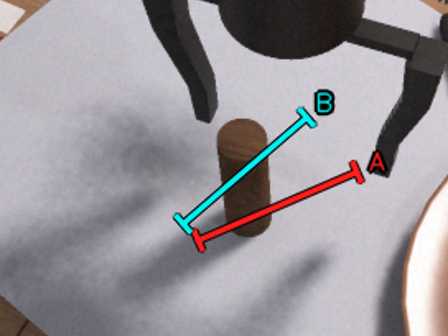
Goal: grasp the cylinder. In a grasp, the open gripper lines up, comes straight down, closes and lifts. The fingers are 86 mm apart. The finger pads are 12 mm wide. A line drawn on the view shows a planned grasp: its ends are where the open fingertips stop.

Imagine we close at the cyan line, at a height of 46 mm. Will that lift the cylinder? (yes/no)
yes
